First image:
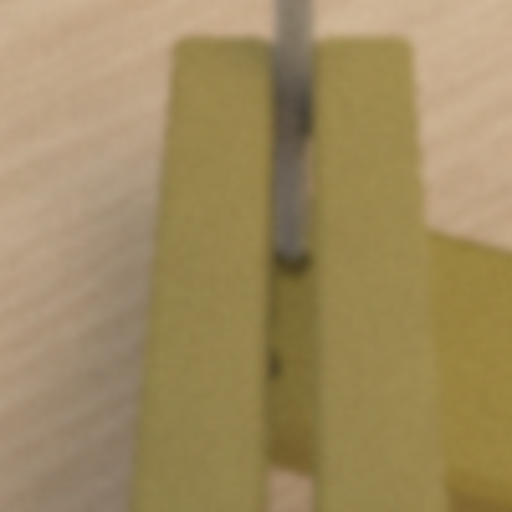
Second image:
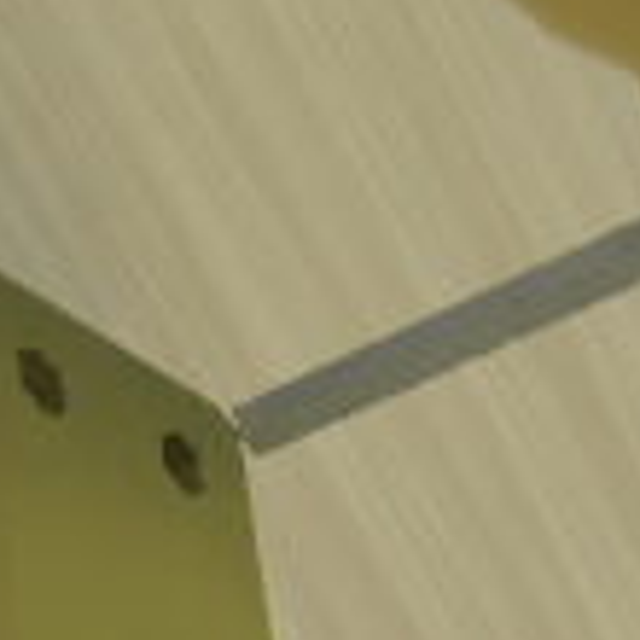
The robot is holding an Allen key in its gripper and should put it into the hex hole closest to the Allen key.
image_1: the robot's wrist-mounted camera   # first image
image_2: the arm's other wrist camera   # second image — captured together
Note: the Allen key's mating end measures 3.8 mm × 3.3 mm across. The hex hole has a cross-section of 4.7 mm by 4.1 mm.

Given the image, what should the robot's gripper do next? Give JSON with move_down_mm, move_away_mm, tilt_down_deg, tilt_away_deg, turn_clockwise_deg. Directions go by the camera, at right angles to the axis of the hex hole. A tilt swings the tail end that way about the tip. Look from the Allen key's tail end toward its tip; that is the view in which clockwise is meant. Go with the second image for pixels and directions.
{"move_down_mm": 0.0, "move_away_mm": 0.0, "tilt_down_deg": 0, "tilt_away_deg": 0, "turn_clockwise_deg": 0}
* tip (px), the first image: (292, 245)
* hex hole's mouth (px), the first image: (292, 259)
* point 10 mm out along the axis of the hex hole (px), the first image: (292, 230)
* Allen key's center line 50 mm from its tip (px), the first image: (293, 60)
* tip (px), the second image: (248, 431)
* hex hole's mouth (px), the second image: (183, 462)
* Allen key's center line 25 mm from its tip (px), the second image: (602, 268)
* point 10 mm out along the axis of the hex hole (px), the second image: (317, 399)
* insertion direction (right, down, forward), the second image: [-0.86, 0.33, 0.39]
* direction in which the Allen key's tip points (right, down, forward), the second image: [-0.86, 0.32, 0.40]
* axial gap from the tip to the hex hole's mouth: 5.0 mm
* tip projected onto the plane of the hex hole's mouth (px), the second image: (183, 462)
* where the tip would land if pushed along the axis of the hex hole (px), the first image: (292, 259)
